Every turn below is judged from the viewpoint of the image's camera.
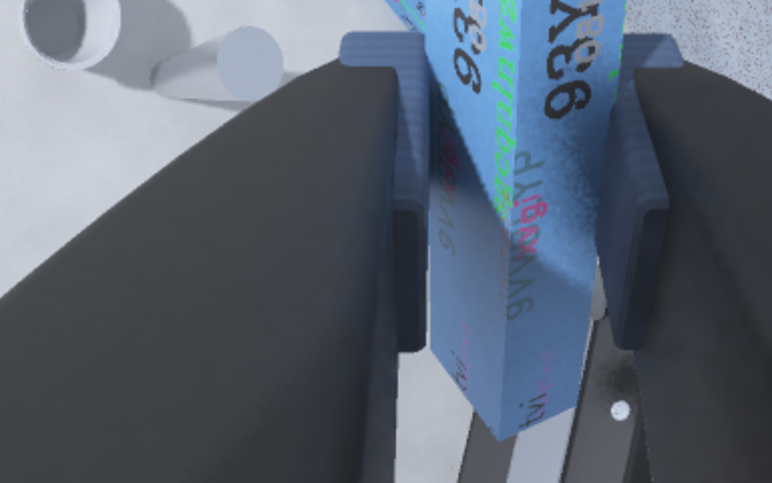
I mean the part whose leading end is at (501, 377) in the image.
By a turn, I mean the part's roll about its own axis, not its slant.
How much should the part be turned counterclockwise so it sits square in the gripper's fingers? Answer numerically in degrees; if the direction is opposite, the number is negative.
-28.5
